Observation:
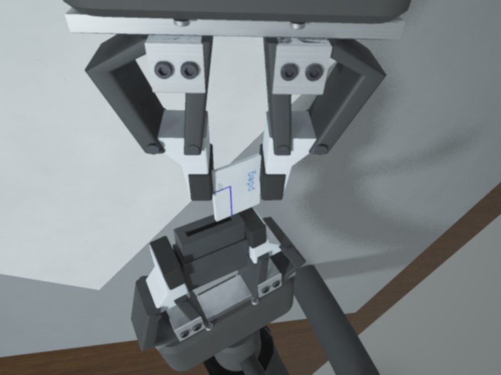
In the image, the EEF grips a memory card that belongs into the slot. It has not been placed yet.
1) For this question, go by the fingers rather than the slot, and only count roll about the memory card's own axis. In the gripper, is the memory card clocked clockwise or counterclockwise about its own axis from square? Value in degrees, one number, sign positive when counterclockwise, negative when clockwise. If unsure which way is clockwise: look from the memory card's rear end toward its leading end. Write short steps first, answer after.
Across its leading end, its midline runs from (215, 220) to (258, 202)
Square in the fingers, that would run from (213, 211) to (261, 210)
So it's rolled about 27° counterclockwise
So: +27

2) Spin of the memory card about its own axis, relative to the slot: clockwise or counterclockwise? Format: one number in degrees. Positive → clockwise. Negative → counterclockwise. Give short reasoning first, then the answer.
Across its leading end, its midline runs from (215, 220) to (258, 202)
Matched to the slot, that would run from (215, 219) to (258, 202)
So it's rolled about 1° counterclockwise
So: -1

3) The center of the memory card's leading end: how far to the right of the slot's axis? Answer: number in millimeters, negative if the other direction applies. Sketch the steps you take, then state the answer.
Leading end at (237, 211), slot at (209, 225)
Gap along the axis ≈ 9.3 mm
Pushed straight in, it lands at (237, 223)
Its miss has a component of 27.9 px right
Scale that way ≈ 1.95 px/mm
Offset = 27.9 / 1.95 = 14.3 mm
So: +14.3
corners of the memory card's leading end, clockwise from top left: (214, 218), (257, 201), (259, 203), (216, 221)
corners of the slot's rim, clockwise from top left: (185, 232), (229, 215), (232, 218), (187, 235)
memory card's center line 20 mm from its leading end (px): (236, 182)
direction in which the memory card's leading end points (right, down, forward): [-0.01, 0.70, 0.71]
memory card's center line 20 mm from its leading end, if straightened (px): (238, 181)
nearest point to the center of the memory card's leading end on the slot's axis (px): (208, 213)
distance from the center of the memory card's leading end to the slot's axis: 14.4 mm
